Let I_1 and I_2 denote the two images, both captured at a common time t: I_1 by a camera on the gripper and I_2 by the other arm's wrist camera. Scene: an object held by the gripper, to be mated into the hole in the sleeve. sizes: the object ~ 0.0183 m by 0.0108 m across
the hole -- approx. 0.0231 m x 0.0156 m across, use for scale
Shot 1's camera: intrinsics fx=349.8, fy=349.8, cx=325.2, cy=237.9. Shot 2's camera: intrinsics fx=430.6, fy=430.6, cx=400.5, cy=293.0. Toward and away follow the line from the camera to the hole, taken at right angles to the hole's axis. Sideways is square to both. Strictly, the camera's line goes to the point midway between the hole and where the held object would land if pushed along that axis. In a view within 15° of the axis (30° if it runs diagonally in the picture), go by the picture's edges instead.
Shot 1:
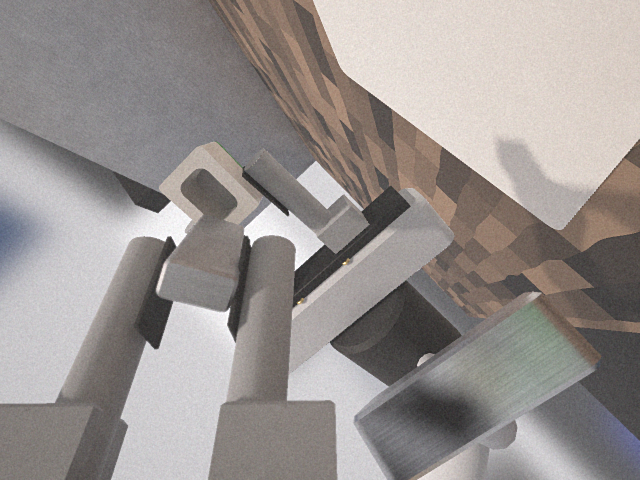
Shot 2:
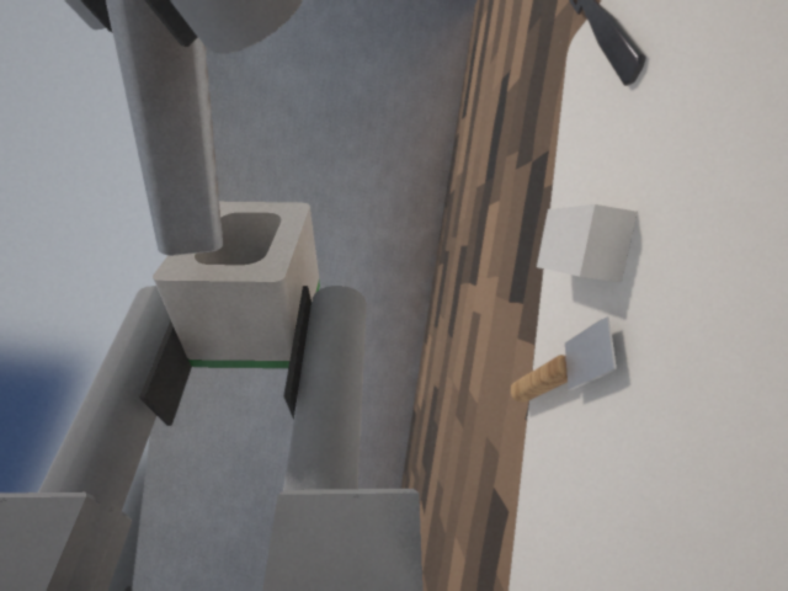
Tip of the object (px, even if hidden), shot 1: (220, 231)
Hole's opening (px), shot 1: (209, 196)
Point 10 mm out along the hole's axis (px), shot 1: (202, 202)
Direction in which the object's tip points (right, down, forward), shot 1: [-0.19, -0.24, 0.95]
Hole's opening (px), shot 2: (240, 236)
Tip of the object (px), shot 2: (187, 228)
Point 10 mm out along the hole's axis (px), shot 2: (230, 196)
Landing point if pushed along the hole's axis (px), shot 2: (201, 269)
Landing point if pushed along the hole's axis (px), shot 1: (225, 224)
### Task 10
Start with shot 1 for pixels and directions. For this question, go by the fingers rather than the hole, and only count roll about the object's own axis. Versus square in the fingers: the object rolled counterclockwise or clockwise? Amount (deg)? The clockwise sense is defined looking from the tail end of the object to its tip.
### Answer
21 deg clockwise
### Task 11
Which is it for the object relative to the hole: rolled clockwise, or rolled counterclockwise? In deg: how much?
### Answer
26 deg counterclockwise
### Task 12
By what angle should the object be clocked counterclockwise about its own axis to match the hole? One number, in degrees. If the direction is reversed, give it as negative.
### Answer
-26
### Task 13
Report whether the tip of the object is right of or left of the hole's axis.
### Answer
Right
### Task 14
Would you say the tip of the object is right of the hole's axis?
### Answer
Yes
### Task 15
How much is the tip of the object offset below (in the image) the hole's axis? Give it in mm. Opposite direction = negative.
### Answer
+13
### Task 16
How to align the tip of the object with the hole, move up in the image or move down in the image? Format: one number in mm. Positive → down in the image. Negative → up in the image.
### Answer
-13
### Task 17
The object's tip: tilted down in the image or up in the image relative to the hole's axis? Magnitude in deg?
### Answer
5 deg down
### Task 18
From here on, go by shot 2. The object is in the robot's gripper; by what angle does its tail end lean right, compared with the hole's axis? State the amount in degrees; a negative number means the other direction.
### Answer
+8
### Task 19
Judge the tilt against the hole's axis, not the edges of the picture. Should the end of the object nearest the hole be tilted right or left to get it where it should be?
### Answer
right
